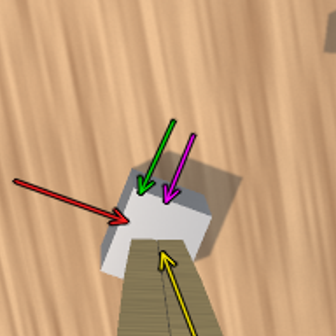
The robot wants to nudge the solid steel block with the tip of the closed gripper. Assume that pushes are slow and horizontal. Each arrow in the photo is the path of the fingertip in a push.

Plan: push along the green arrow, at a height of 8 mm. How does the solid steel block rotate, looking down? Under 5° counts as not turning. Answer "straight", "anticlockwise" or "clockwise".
anticlockwise
